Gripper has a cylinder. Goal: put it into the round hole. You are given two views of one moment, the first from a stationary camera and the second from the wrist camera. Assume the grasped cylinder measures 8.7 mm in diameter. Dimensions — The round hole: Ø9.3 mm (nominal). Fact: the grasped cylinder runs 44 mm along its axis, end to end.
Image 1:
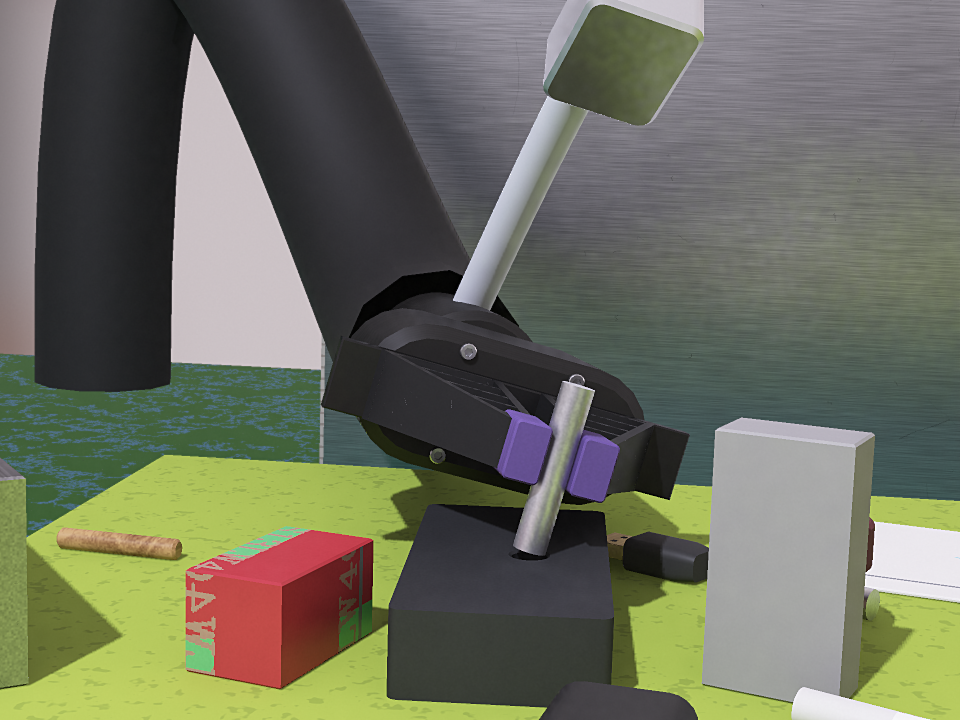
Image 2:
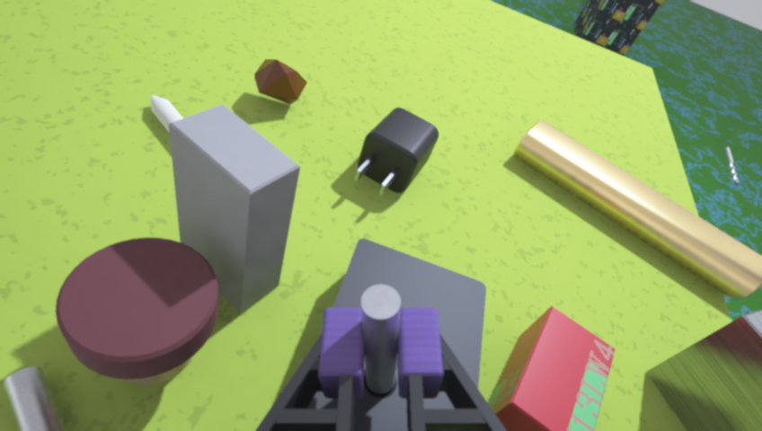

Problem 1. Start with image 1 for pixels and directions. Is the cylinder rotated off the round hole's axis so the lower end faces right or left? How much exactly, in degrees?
Left, 15 deg

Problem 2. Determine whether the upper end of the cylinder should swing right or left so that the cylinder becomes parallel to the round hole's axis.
Left

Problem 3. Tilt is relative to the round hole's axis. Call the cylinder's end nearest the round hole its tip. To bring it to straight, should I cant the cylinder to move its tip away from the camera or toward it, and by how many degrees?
Tip away from the camera, 5°

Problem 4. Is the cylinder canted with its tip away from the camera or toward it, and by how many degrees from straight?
Tip toward the camera, 5°

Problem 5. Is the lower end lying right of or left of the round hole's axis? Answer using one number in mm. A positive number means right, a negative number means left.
-0.1

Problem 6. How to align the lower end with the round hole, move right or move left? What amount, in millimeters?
Right, 0.1 mm
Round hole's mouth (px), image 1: [529, 554]
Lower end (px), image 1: [529, 549]
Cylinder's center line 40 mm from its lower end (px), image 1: [574, 400]
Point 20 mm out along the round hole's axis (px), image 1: [532, 478]
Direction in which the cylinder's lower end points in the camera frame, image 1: [-0.28, 0.96, 0.06]
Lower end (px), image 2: [380, 378]
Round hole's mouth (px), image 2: [379, 380]
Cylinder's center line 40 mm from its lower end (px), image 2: [380, 310]
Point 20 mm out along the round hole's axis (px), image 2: [399, 350]
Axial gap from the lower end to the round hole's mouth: 1.3 mm
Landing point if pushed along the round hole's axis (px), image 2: [379, 380]
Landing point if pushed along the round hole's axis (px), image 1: [528, 554]
